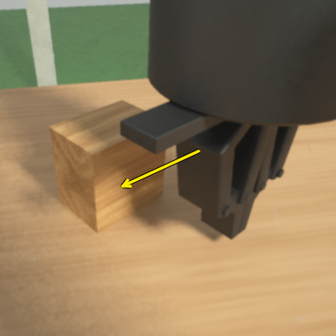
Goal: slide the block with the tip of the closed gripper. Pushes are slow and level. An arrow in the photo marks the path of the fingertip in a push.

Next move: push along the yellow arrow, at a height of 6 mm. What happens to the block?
It slides along with almost no turn.

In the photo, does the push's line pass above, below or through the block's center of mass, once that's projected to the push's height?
Through it

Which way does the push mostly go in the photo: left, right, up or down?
left

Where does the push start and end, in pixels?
From [198, 151] to [122, 186]
